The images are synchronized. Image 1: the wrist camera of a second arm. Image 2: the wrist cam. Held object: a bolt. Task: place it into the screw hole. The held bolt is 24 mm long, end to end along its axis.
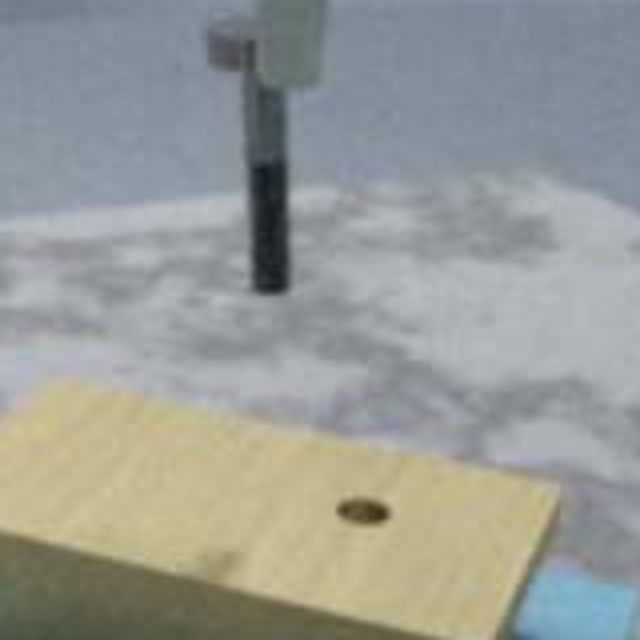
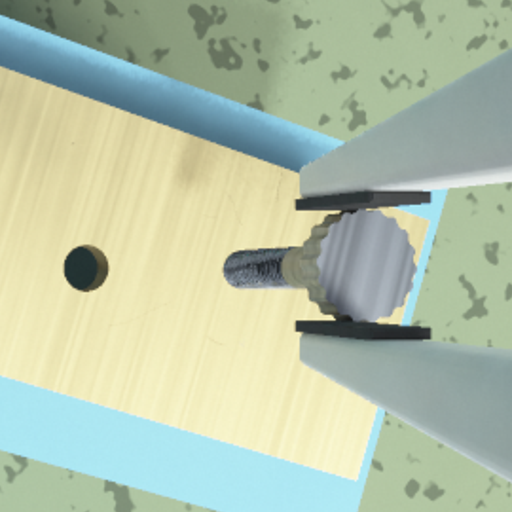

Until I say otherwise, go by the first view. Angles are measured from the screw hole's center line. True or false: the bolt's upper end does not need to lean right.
false
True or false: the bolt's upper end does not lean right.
true
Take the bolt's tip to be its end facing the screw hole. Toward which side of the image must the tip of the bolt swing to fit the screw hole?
Left
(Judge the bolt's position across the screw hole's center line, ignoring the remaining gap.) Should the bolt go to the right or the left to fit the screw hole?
It should go to the right.
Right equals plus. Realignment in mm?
10.2 mm
